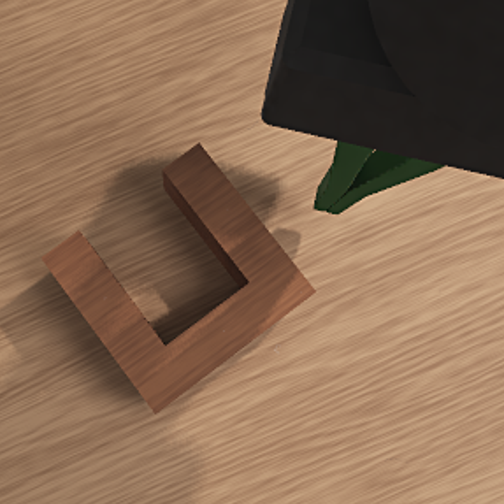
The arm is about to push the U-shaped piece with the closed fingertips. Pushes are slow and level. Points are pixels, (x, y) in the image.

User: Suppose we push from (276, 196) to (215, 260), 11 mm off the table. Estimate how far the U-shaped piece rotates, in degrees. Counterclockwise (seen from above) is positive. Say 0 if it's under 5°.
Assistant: 0
